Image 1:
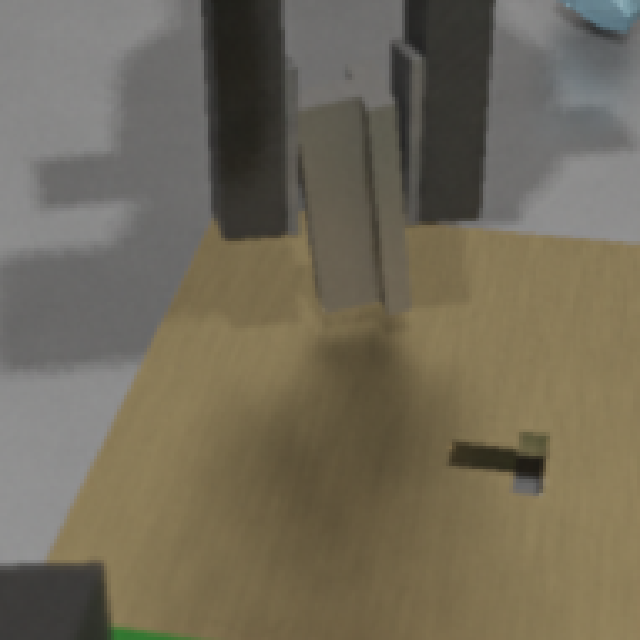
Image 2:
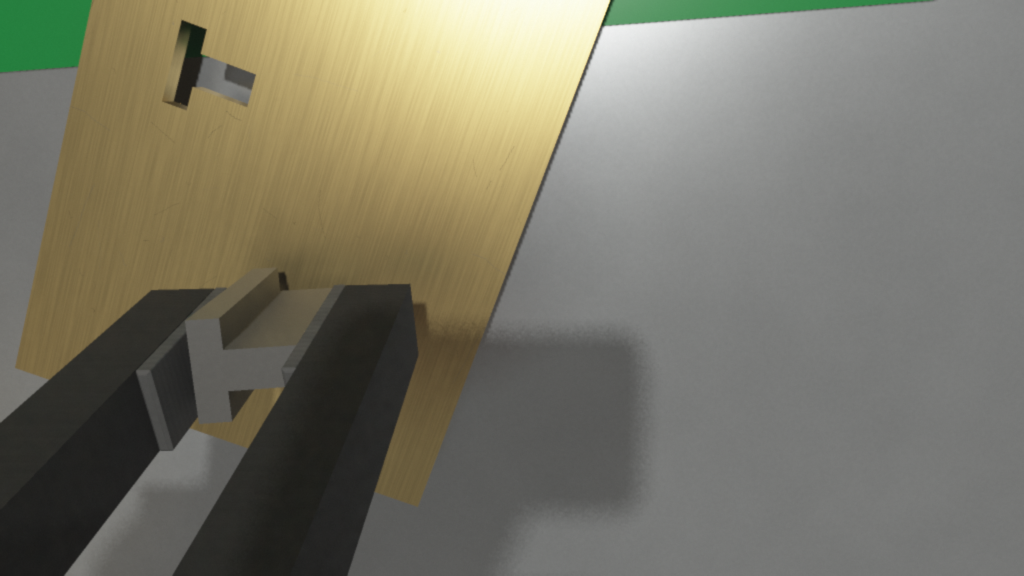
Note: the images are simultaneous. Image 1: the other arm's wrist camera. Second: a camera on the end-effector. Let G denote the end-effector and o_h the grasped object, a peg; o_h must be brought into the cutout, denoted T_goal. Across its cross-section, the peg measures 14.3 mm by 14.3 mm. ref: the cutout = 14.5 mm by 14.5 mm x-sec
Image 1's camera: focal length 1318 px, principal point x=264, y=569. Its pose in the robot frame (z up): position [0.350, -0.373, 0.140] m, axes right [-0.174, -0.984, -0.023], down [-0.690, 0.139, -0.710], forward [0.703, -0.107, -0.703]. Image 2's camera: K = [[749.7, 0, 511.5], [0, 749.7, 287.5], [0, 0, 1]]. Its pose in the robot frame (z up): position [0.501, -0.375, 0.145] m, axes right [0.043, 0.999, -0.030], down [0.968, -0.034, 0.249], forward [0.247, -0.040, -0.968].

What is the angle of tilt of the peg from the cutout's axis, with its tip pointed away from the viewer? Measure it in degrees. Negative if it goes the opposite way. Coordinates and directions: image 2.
8
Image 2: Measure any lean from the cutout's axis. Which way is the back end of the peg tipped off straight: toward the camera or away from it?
The back end is tipped toward the camera.
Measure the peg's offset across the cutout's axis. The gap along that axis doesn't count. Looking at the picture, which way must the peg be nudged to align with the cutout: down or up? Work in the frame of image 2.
Up
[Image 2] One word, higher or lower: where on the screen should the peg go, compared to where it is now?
higher
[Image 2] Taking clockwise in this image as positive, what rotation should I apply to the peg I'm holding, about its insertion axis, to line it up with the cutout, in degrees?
+23°
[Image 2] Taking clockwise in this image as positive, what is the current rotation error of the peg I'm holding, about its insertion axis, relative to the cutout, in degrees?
-23°
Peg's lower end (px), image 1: x=360, y=294
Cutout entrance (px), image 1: x=497, y=458
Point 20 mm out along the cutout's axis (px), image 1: x=512, y=349
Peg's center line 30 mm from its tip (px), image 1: x=342, y=135
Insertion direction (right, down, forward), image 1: [0.02, 0.71, 0.70]
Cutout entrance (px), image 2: x=211, y=76
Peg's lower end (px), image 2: x=297, y=305
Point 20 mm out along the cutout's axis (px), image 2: x=155, y=72
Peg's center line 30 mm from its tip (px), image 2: x=260, y=353
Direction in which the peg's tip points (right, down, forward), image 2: [-0.10, -0.20, 0.97]
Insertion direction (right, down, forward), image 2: [0.03, -0.25, 0.97]
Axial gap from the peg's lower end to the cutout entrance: 5 mm
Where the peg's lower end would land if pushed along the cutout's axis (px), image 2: x=305, y=298
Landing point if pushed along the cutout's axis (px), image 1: x=359, y=319
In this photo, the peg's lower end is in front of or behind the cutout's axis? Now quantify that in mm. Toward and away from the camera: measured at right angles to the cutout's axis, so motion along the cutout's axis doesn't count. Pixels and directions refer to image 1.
Behind, 35 mm
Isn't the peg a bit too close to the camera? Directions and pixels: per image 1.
No
